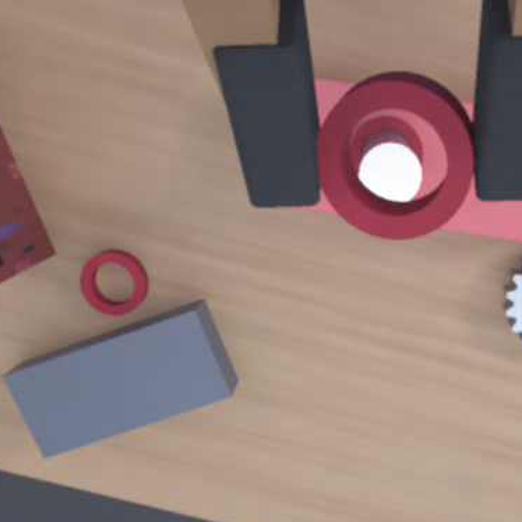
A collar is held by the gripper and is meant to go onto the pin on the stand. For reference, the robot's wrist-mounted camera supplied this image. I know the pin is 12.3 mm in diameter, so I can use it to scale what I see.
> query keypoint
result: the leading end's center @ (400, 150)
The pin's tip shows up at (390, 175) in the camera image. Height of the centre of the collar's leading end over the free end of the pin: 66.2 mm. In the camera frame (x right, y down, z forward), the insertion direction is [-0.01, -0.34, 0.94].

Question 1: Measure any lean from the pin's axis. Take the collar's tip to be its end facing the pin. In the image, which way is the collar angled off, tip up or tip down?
Tip up
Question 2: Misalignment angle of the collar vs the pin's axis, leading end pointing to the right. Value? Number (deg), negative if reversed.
10
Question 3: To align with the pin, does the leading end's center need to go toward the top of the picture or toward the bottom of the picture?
down
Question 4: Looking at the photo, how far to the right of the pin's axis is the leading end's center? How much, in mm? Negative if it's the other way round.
0.0
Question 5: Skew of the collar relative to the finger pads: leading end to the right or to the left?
right
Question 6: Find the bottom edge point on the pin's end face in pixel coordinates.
(390, 206)
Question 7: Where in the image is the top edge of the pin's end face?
(390, 143)
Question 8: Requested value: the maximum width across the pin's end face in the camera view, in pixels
63 px
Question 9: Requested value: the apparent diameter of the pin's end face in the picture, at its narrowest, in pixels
61 px
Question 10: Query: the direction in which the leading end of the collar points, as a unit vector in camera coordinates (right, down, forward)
[0.17, -0.52, 0.83]
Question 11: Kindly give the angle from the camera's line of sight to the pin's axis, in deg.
5°
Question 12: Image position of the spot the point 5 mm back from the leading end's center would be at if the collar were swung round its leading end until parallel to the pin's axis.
(401, 153)
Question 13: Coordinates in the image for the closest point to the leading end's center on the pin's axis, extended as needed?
(400, 223)
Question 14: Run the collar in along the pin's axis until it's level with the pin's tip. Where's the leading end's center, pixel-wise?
(390, 127)
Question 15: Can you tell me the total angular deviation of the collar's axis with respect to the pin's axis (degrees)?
16°
